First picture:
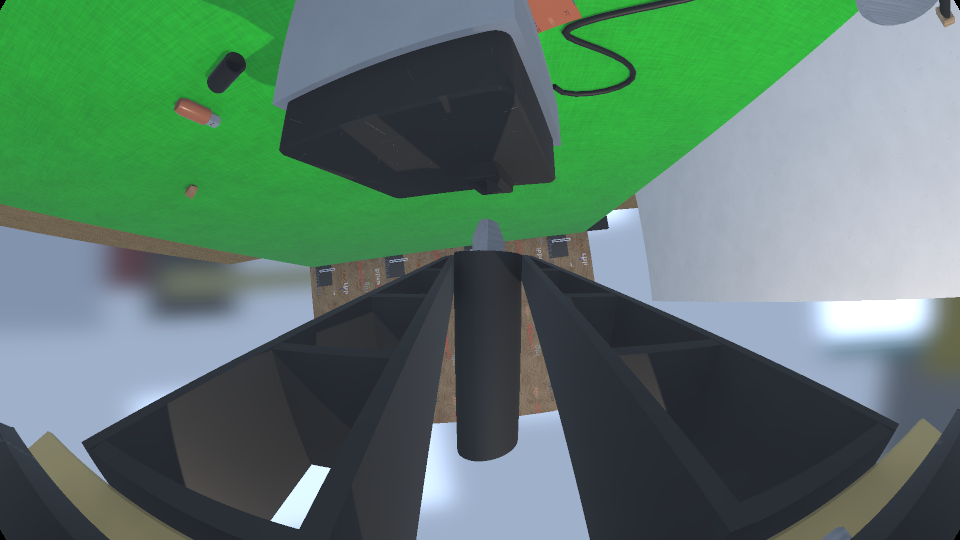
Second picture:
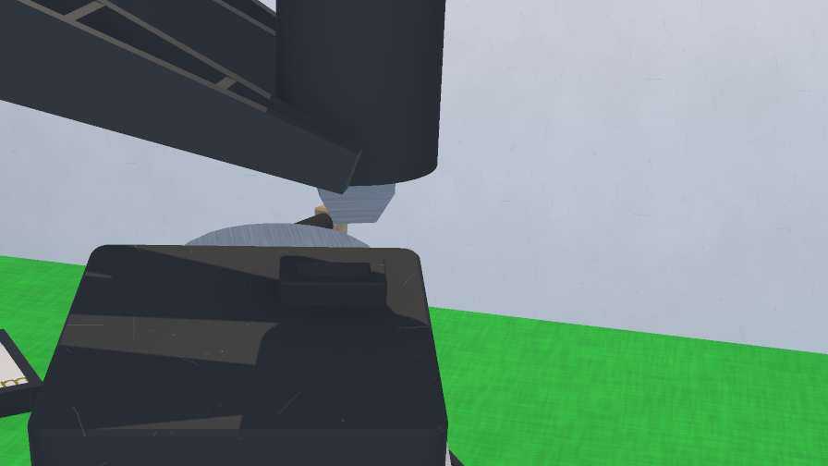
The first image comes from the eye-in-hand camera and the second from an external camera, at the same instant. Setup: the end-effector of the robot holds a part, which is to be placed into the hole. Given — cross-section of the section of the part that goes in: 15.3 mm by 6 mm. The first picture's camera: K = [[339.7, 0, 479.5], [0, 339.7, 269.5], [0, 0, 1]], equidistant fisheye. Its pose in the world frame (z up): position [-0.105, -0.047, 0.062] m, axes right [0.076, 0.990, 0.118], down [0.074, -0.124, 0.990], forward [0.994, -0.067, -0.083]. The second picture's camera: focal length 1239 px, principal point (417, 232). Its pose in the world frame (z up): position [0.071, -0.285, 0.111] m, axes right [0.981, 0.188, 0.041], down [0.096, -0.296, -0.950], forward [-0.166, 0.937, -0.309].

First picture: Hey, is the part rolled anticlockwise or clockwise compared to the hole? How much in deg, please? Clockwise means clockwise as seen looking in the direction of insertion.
7° anticlockwise
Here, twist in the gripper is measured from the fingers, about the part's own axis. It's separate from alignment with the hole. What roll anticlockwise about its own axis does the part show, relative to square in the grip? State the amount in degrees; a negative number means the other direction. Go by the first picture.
+27
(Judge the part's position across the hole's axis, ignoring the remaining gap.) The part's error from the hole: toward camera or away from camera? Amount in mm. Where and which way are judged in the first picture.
Away from camera, 4.3 mm.
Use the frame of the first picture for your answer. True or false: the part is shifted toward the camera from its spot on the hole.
False
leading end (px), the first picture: (489, 221)
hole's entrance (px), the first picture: (488, 186)
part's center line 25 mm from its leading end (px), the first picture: (489, 289)
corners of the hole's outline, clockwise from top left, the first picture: (472, 181), (490, 179), (503, 191), (487, 192)
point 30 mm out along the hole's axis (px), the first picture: (489, 270)
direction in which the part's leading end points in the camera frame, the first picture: [0.00, -1.00, 0.04]
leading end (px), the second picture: (354, 219)
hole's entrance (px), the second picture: (332, 269)
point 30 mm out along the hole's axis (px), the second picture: (336, 133)
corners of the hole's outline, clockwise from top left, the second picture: (295, 261), (369, 262), (371, 276), (294, 275)
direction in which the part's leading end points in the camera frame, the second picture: [-0.05, 0.90, 0.42]
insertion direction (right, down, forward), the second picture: [-0.05, 0.91, 0.42]
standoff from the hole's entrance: 11.9 mm
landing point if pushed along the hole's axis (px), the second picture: (352, 272)
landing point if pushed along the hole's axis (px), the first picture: (488, 189)
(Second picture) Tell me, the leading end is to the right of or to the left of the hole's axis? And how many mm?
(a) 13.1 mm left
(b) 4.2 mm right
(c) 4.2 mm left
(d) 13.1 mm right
b
